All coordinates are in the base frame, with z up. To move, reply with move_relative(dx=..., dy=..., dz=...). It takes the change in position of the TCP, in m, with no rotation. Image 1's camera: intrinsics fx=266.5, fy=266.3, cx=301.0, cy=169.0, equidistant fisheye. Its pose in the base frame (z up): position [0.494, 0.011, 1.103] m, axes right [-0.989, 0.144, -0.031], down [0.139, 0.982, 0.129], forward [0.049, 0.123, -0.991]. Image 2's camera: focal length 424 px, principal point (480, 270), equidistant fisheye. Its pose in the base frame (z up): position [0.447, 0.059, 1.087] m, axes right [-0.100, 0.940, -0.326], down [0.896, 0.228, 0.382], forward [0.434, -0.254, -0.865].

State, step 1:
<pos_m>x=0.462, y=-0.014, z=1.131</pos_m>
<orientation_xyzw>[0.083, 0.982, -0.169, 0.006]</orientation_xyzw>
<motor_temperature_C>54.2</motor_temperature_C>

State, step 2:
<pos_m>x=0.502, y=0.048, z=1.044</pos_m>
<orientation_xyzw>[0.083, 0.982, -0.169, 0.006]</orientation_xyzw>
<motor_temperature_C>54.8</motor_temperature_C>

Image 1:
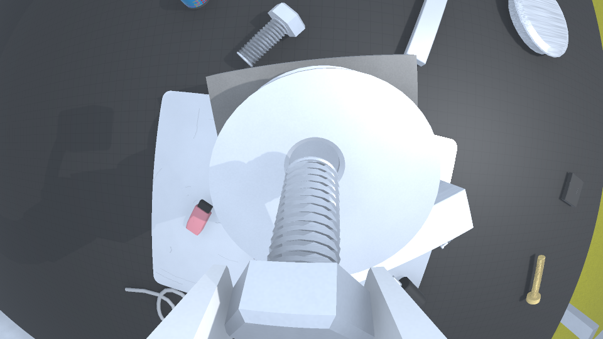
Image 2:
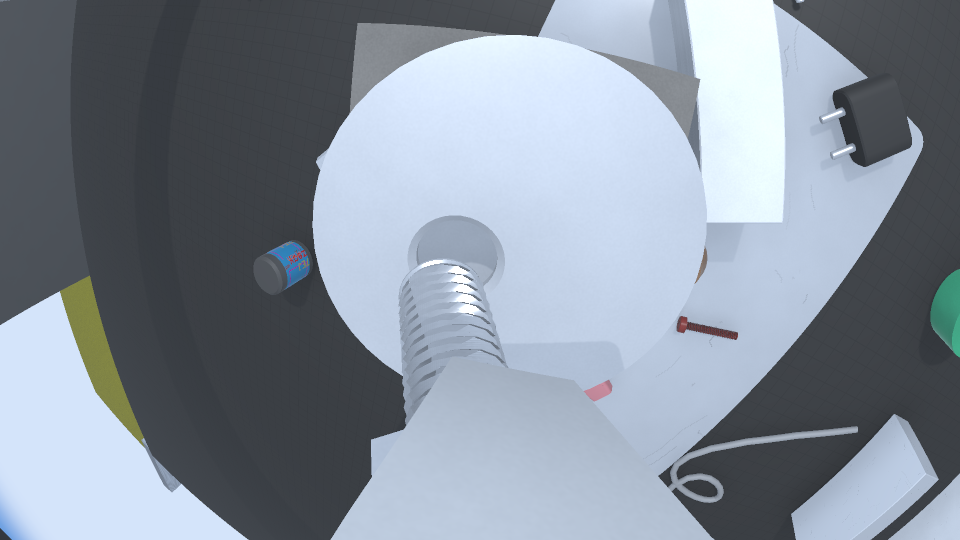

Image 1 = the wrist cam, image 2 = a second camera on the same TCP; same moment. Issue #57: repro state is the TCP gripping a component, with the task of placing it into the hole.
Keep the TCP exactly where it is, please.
move_relative(dx=0.000, dy=0.000, dz=0.000)
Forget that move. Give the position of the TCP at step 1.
x=0.462, y=-0.014, z=1.131
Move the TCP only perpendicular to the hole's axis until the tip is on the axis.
move_relative(dx=-0.001, dy=0.002, dz=-0.001)
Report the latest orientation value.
[0.083, 0.982, -0.169, 0.006]
